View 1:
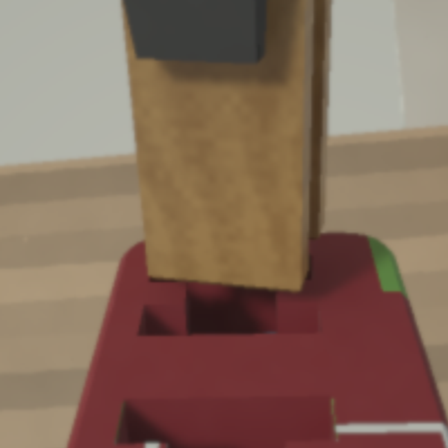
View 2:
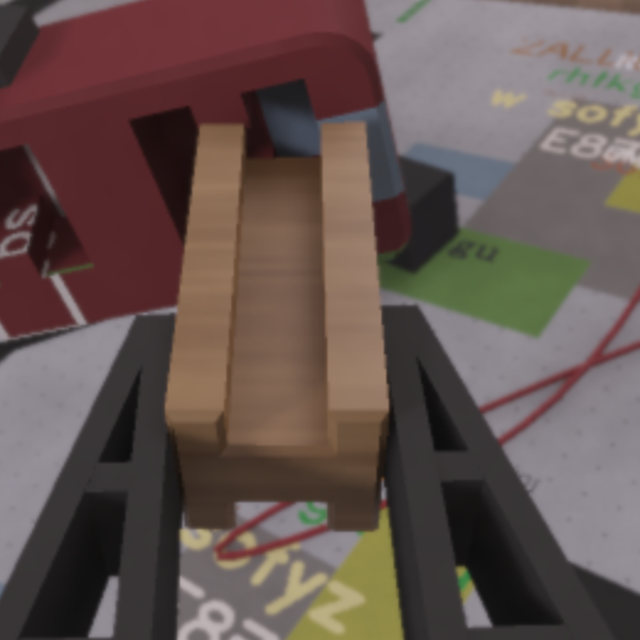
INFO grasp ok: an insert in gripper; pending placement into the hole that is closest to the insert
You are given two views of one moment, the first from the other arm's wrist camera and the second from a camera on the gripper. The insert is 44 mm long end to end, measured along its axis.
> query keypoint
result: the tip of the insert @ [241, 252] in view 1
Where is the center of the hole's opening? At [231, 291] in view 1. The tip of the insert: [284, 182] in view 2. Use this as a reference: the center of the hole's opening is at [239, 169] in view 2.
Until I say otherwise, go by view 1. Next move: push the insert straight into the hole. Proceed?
Not yet. Tilt the insert's back end 3 deg away from the viewer, pivoting on its tip. Turn it 13 deg anticlockwise, as seen from its back end. Shift the insert 1.5 mm to the left and 5.5 mm toward the viewer. Then slide it straight in.
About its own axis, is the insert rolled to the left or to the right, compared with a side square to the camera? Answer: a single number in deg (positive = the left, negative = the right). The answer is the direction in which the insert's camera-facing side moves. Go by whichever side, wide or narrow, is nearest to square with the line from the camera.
14
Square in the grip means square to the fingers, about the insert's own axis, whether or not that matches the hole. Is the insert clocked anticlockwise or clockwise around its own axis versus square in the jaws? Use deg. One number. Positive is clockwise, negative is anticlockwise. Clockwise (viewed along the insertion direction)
0
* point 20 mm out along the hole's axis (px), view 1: [226, 144]
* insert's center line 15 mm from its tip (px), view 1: [238, 146]
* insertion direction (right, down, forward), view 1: [0.01, 0.84, 0.55]
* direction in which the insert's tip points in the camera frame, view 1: [0.01, 0.81, 0.59]
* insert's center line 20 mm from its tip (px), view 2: [282, 295]
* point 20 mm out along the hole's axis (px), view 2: [239, 275]
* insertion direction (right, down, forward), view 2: [0.00, -0.68, 0.73]
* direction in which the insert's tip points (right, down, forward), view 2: [0.04, -0.69, 0.72]
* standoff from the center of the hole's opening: 3.2 mm
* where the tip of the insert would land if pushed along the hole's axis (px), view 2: [283, 167]
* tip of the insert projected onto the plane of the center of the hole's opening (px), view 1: [241, 273]
